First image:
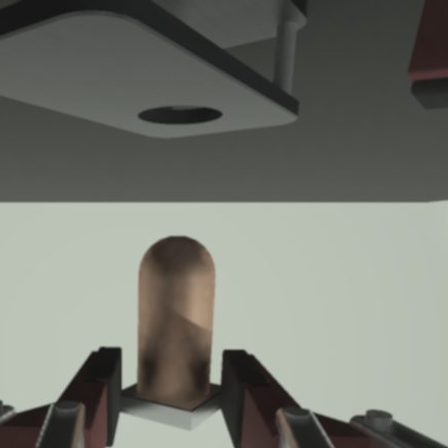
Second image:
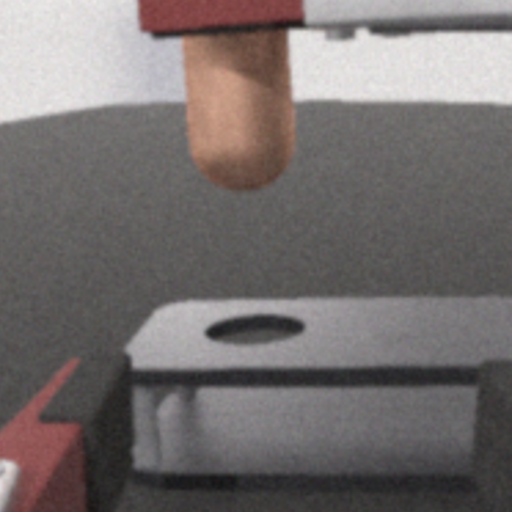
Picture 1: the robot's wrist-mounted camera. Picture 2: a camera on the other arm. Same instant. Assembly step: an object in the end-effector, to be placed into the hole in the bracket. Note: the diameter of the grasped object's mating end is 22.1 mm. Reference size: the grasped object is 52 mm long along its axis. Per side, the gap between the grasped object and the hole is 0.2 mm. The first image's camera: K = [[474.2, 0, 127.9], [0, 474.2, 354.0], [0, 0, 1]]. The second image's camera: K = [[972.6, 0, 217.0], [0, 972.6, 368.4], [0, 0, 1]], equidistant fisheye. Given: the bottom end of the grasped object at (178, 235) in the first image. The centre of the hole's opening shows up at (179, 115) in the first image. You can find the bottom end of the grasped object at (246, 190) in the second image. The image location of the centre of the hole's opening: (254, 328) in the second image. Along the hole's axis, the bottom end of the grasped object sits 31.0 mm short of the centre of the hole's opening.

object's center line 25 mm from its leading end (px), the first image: (175, 323)
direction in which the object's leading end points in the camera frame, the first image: [0.01, -0.97, -0.26]
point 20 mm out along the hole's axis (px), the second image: (248, 239)
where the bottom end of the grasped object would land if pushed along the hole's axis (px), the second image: (255, 329)
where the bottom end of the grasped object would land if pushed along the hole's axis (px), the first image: (181, 115)

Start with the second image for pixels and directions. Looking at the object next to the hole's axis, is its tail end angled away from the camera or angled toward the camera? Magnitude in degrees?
0 deg
